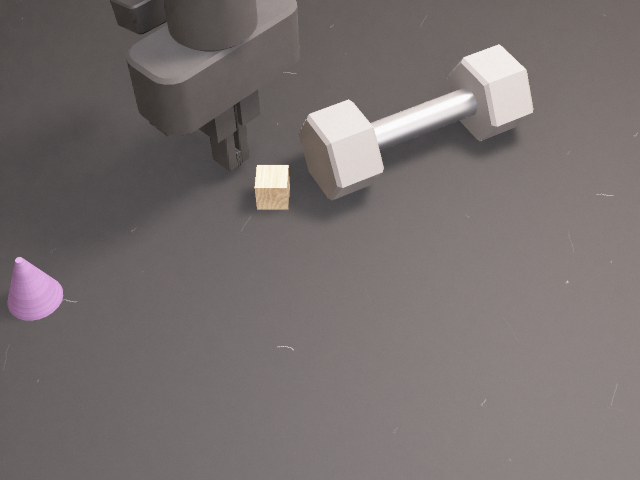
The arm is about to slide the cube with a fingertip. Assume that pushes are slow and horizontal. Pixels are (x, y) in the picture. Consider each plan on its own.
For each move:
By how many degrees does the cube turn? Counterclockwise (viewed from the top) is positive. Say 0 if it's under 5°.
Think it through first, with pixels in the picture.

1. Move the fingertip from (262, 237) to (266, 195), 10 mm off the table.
Center of mass: (272, 187)
Looking along the push, its line passes 5 mm left of the center of mass.
Pushing on the left turns it clockwise.
Answer: -41

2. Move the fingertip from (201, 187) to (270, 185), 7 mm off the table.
Center of mass: (272, 187)
Looking along the push, its line passes 7 mm left of the center of mass.
Pushing on the left turns it clockwise.
Answer: -42

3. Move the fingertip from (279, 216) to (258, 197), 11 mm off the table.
Center of mass: (272, 187)
Looking along the push, its line passes 15 mm left of the center of mass.
Pushing on the left turns it clockwise.
Answer: -37

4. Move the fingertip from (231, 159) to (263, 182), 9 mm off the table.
Center of mass: (272, 187)
The line of the push goes through the center of mass.
That leaves almost no lever to turn it.
Answer: 0
